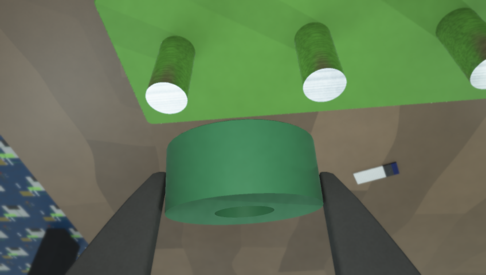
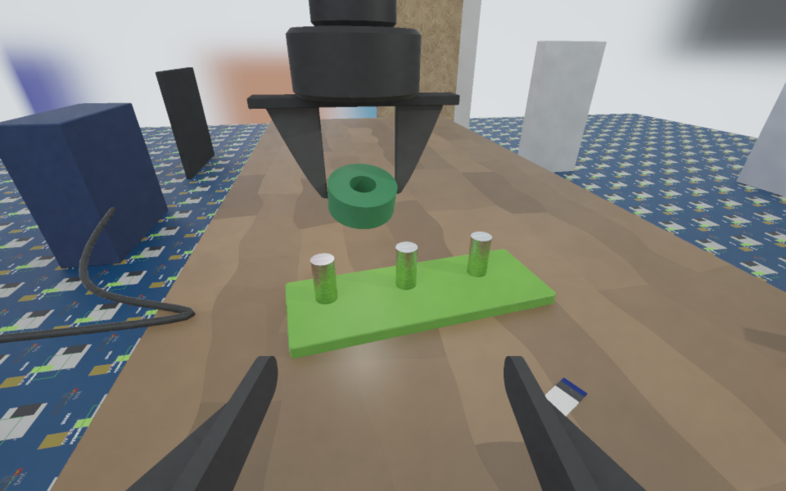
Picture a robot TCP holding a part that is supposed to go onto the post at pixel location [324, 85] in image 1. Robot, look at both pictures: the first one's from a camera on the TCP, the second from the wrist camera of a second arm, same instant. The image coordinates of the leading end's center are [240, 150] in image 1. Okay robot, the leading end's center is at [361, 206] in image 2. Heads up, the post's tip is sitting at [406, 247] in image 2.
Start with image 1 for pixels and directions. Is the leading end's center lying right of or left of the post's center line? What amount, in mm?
left, 33.6 mm

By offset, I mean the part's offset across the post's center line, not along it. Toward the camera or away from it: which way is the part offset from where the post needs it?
Toward

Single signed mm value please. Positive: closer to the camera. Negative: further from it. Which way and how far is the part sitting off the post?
8.3

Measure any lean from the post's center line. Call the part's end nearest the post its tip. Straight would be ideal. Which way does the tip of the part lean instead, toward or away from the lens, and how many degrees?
Toward the lens, 20°

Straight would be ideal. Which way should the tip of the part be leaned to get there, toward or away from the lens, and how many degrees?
Away from the lens, 20°

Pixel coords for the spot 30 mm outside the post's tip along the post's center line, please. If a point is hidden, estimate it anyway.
[338, 139]

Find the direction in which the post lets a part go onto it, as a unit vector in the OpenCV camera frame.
[0.00, -0.74, 0.67]

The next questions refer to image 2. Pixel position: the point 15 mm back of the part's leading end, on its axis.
[362, 190]

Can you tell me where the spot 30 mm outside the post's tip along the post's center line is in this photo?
[407, 212]

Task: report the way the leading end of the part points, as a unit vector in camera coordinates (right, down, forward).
[-0.13, 0.66, 0.74]

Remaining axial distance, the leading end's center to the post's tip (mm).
36.7 mm

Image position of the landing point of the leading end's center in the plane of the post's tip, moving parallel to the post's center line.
[363, 249]

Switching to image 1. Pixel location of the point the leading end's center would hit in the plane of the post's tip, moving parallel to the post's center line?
[241, 82]

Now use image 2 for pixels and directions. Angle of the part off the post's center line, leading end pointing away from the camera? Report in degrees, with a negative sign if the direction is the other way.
+19

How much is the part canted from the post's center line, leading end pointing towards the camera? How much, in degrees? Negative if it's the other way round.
-19
